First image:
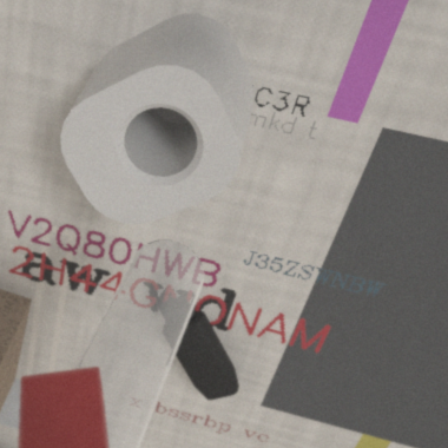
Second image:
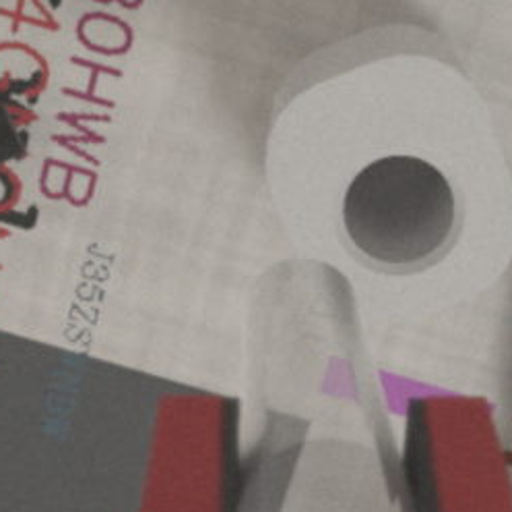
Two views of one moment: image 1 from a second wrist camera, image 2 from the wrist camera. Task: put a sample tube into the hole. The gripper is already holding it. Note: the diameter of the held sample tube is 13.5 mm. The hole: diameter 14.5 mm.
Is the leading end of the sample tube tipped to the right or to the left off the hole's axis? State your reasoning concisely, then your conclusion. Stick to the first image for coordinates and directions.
Leading end at (168, 269)
30 mm back along its center line: (123, 369)
If it were straight, that would be at (135, 377)
The difference has a component of 14.7 px to the left
At about 6.36 px/mm, that's 14.7 / 6.36 = 2.3 mm
Its back end leans asin(2.3 / 30) = 4° that way, so its leading end points to the right
Final answer: right
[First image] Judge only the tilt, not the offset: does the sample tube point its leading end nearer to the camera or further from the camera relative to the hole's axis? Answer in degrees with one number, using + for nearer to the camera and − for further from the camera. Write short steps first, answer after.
Leading end at (168, 269)
30 mm back along its center line: (123, 369)
If it were straight, that would be at (135, 377)
The difference has a component of 3.1 px nearer to the camera
At about 4.62 px/mm, that's 3.1 / 4.62 = 0.7 mm
Its back end leans asin(0.7 / 30) = 1° that way, so its leading end points further from the camera
Final answer: -1
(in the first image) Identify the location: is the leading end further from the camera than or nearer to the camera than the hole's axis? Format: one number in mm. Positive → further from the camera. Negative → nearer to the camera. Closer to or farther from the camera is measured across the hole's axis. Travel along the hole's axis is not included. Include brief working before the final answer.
The first image: leading end at (168, 269), hole at (159, 146)
The second image: leading end at (300, 312), hole at (399, 212)
Let g be the gap along the axis, d the offset away from the first image's camera, and s the offset to the right in the first image
s ≈ 9.3 mm
In the first image it looks 19.4 mm out along the axis: 0.47 g + 0.88 d - 0.05 s = 19.4
In the second image it looks 9.0 mm out along the axis: 0.27 g - 0.53 d + 0.8 s = 9.0
Solving: g = 24.5 mm, d = 9.5 mm
Final answer: 9.5
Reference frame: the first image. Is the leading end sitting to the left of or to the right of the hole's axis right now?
right
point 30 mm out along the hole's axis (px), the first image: (127, 227)
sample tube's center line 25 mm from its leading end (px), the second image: (309, 383)
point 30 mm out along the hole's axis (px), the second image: (412, 286)
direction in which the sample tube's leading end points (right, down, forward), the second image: [0.00, -0.31, 0.95]
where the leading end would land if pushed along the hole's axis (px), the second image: (303, 250)
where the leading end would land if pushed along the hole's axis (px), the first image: (189, 201)
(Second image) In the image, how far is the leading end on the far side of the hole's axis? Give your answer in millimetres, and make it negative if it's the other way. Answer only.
4.1
